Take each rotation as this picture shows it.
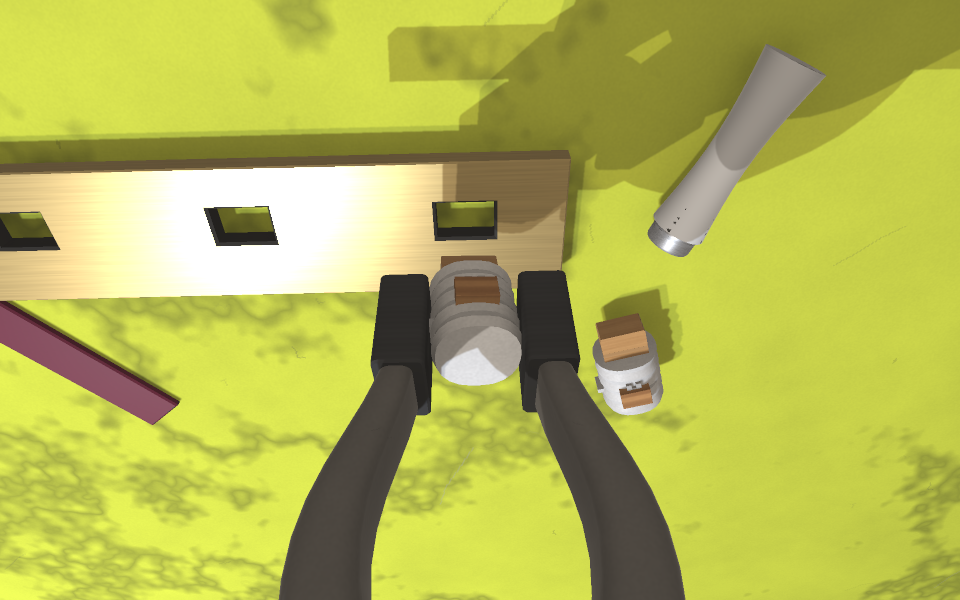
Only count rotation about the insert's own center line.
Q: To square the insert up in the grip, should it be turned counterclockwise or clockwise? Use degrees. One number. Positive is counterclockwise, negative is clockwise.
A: 4
